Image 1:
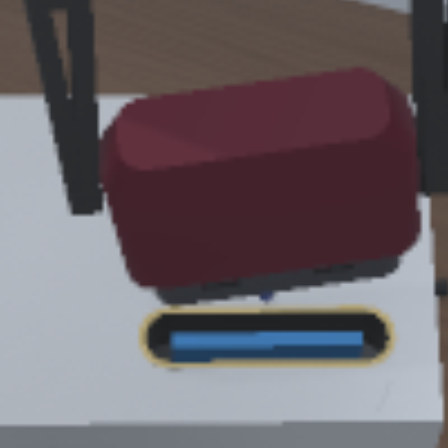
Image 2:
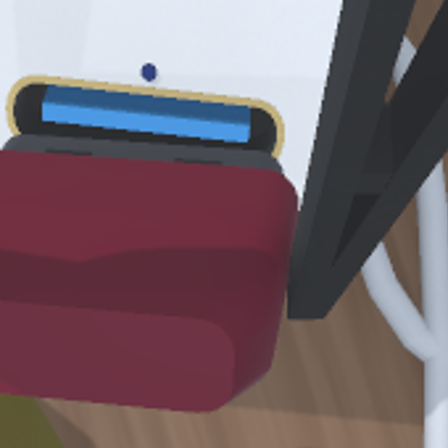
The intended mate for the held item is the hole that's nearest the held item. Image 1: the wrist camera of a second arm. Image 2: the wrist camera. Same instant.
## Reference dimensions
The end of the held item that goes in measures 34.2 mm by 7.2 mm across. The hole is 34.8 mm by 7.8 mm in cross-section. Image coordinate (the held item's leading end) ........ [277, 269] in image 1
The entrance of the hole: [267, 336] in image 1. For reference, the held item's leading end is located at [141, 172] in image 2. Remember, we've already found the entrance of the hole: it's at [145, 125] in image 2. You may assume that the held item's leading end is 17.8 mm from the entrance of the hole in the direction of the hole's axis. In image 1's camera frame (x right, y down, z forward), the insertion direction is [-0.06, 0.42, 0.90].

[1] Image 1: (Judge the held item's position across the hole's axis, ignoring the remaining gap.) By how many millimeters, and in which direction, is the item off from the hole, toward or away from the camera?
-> 1.6 mm away from the camera
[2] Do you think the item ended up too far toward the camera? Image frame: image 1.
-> No
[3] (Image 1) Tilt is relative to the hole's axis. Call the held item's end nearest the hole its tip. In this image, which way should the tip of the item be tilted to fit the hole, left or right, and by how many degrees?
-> Left, 7 degrees
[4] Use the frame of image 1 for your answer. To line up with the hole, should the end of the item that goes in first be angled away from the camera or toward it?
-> toward
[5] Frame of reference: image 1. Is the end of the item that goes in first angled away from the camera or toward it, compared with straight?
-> away
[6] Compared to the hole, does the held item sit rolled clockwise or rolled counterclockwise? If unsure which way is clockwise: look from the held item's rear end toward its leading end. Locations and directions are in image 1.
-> Counterclockwise
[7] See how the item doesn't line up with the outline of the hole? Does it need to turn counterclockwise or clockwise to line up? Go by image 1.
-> clockwise
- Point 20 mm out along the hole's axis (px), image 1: [273, 271]
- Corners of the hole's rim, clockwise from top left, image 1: [146, 313], [386, 311], [389, 360], [146, 362]
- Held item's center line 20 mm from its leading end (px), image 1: [265, 199]
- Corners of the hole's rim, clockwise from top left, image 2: [13, 80], [280, 109], [271, 169], [14, 141]
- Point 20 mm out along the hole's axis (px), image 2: [133, 192]
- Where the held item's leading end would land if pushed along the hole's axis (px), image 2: [151, 114]
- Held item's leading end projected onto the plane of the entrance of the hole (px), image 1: [271, 327]
